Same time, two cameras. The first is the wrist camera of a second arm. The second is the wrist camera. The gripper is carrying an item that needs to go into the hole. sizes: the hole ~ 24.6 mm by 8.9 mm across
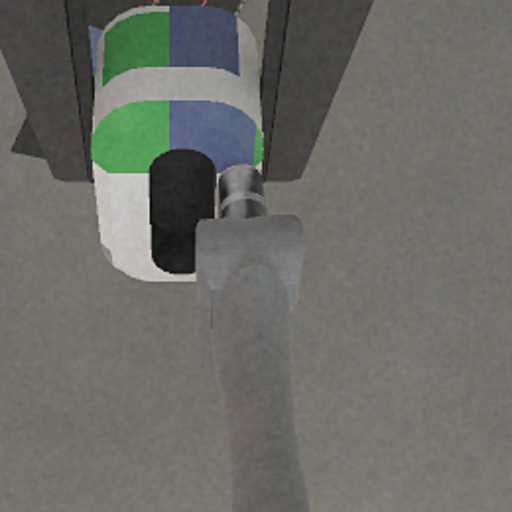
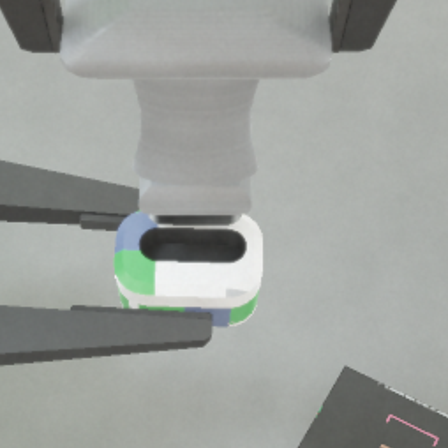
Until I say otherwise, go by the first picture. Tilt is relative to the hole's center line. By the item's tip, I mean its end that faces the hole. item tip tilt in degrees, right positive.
-3
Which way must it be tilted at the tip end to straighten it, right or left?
right
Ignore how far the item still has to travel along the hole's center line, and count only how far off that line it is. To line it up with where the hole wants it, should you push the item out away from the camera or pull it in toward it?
Pull in
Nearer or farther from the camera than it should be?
farther
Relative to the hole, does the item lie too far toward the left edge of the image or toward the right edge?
It lies too far toward the right edge.
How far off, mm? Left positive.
-7.6 mm
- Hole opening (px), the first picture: [182, 217]
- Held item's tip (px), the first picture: [237, 220]
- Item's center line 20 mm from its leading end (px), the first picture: [250, 340]
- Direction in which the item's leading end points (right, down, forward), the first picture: [-0.05, -0.88, 0.47]
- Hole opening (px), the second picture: [192, 245]
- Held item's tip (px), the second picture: [195, 215]
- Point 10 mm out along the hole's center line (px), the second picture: [192, 223]
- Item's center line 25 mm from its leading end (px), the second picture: [195, 148]
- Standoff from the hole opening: 0.3 mm
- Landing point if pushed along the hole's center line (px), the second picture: [195, 215]
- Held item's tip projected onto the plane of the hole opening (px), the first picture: [237, 218]
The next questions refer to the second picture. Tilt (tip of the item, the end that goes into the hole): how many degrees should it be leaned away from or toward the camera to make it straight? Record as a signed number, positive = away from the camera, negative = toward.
3°
